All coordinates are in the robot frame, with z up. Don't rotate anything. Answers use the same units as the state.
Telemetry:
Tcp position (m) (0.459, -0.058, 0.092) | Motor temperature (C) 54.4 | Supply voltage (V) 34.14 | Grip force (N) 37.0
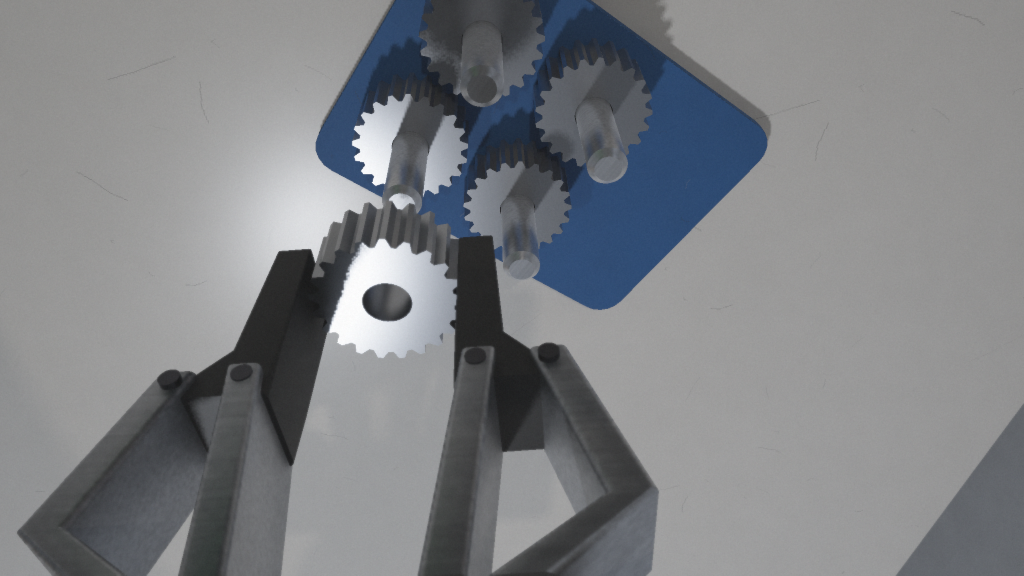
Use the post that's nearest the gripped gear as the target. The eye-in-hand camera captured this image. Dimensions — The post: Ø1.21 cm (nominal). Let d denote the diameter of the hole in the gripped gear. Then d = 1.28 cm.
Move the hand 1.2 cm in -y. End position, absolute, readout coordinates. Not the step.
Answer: (0.459, -0.070, 0.092)
